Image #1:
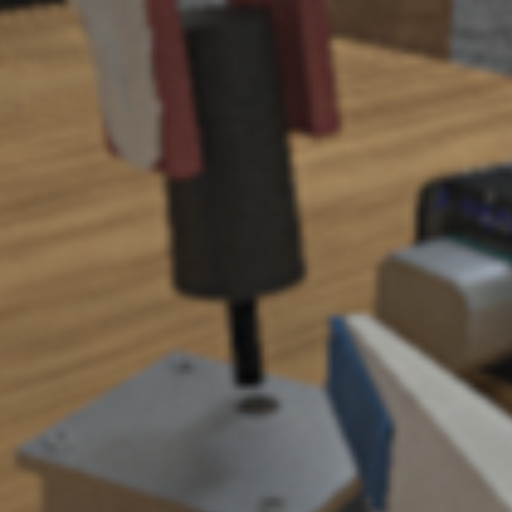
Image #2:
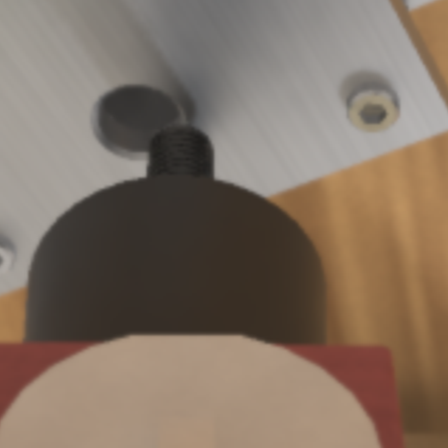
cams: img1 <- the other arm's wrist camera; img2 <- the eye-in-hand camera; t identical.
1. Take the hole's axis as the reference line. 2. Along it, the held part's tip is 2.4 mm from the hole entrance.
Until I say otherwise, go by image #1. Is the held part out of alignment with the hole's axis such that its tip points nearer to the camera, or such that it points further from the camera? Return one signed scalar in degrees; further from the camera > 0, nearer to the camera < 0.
-1
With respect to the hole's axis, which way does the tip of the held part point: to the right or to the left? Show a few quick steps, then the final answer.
Tip at (249, 383)
50 mm back along its center line: (221, 104)
If it were straight, that would be at (253, 104)
The difference has a component of 32.2 px to the left
At about 6.05 px/mm, that's 32.2 / 6.05 = 5.3 mm
Its tail end leans asin(5.3 / 50) = 6° that way, so its tip points to the right
So: right
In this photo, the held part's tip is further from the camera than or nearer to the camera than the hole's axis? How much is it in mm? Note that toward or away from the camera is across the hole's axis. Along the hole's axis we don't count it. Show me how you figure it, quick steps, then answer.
Image #1: tip at (249, 383), hole at (255, 404)
Image #2: tip at (181, 151), hole at (138, 123)
Let g be the gap along the axis, d the offset away from image #1's camera, and s the offset to the right in image #1
s ≈ -1.2 mm
In image #1 it looks 3.8 mm out along the axis: 0.9 g + 0.43 d = 3.8
In image #2 it looks 4.0 mm across the axis (right is positive): 0.92 d - 0.39 s = 4.0
Solving: g = 2.4 mm, d = 3.8 mm
So: 3.8 mm further
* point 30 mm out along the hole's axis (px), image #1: (259, 241)
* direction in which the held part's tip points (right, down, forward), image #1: [0.13, 0.92, 0.37]
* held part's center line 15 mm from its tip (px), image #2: (177, 258)
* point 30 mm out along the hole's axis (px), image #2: (100, 373)
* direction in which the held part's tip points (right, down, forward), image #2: [0.01, -0.69, 0.72]
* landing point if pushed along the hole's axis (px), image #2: (183, 133)
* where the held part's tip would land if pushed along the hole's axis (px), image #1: (249, 395)
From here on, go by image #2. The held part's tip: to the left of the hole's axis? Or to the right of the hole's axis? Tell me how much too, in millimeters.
4.0 mm right
